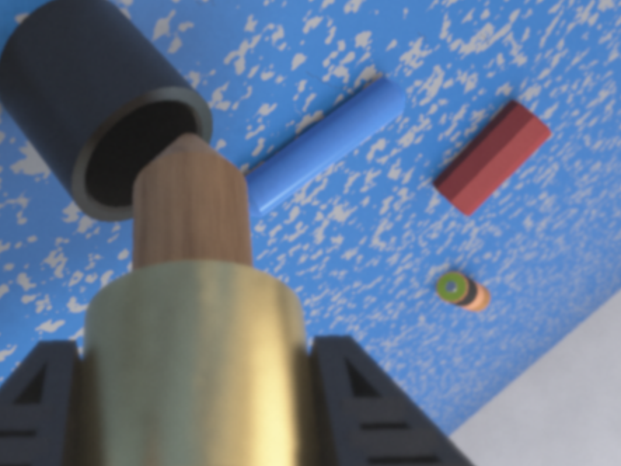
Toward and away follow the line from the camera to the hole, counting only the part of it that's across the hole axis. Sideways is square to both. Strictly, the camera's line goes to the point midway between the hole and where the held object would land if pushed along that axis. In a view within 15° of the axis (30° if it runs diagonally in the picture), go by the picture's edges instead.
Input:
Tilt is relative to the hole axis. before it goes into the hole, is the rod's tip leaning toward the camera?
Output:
no
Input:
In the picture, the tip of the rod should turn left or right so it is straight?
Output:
left
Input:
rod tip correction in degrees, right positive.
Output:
-28
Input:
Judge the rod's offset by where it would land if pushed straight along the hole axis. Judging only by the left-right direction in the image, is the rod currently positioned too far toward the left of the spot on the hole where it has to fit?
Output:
No
